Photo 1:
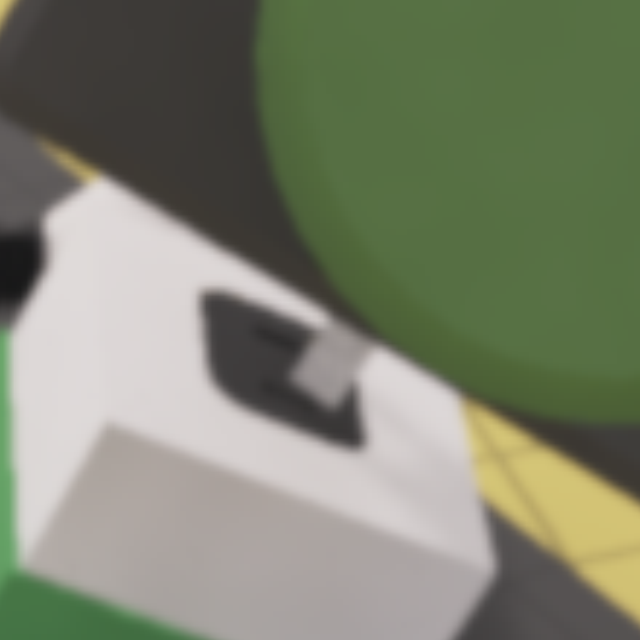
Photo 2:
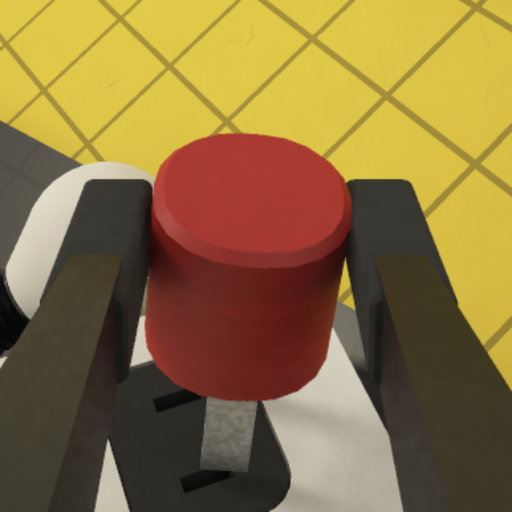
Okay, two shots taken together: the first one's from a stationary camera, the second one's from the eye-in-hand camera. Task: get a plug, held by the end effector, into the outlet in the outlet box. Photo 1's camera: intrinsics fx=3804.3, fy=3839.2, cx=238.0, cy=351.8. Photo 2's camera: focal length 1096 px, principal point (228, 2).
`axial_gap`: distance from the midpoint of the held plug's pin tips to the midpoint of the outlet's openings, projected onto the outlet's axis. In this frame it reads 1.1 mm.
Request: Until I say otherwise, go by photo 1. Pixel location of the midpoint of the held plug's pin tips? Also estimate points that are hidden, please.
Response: (319, 377)
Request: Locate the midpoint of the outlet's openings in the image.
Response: (282, 367)
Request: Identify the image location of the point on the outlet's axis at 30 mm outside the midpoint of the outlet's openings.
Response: (400, 170)
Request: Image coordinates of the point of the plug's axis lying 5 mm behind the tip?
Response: (343, 345)
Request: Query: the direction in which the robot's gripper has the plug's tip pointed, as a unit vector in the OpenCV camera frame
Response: [-0.56, 0.75, 0.35]
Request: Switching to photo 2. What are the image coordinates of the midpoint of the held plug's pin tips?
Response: (224, 427)
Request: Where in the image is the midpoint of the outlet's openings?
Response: (192, 436)
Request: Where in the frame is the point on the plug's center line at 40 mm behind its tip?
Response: (251, 209)
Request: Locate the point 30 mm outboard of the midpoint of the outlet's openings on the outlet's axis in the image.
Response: (184, 299)
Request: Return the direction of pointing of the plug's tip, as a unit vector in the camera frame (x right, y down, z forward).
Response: [-0.08, 0.85, 0.51]
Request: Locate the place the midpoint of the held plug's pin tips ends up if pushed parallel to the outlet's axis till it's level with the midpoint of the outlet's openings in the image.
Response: (224, 432)
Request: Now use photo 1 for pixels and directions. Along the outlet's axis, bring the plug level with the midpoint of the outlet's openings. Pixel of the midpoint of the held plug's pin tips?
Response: (315, 384)
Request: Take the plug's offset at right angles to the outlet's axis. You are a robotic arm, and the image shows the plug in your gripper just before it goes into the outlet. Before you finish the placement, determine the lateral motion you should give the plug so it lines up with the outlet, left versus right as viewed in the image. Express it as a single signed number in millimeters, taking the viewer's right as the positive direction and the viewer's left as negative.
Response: -4.4 mm
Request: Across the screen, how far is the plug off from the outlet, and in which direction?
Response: 4.4 mm to the right
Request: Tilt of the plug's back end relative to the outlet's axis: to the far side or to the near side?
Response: far side
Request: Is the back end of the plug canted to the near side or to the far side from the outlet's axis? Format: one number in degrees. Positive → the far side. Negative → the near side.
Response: 6
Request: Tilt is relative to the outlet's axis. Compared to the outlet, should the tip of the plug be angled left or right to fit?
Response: Right.
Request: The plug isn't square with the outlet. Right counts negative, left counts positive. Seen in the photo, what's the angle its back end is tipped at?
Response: -5°
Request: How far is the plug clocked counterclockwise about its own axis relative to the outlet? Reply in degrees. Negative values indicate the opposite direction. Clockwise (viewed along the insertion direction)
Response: -20
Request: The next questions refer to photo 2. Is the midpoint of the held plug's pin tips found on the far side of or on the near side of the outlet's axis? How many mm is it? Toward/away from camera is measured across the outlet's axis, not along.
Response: far side, 0.4 mm
